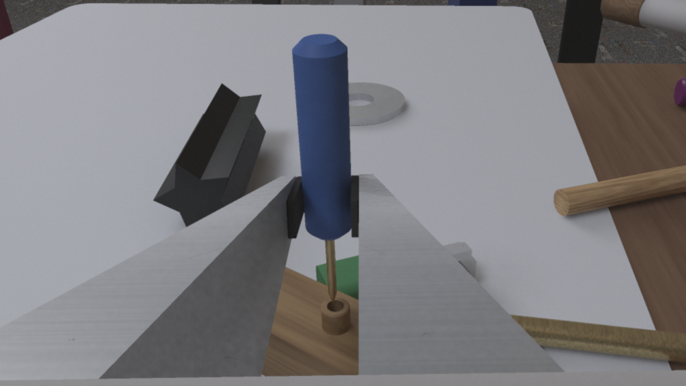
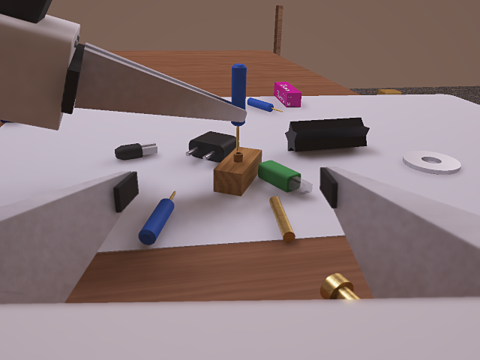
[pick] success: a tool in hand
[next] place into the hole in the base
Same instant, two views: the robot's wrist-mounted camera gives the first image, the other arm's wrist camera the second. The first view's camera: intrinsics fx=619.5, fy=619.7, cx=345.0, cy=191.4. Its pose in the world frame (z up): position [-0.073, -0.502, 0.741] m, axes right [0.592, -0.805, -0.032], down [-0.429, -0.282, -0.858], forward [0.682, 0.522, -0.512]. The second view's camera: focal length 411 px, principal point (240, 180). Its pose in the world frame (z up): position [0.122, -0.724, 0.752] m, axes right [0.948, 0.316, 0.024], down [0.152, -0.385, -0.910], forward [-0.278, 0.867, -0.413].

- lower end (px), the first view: (333, 302)
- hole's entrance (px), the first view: (335, 306)
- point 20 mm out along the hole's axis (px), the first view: (332, 243)
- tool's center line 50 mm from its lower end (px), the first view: (323, 126)
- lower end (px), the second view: (237, 150)
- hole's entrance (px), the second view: (238, 153)
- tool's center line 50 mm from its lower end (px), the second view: (238, 89)
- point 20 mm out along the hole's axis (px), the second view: (238, 129)
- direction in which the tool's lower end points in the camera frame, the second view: [-0.02, 0.91, 0.42]
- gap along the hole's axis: 2 mm
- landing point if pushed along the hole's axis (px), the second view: (237, 153)
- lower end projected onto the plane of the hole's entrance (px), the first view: (333, 307)
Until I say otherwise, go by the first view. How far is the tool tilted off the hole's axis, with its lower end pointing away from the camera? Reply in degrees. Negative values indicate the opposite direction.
0
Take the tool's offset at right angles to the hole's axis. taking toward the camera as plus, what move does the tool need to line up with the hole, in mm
-1 mm
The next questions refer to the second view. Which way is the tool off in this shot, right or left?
It's off to the left.
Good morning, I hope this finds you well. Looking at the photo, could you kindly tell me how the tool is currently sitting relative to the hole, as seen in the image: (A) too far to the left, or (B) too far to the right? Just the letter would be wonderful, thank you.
A
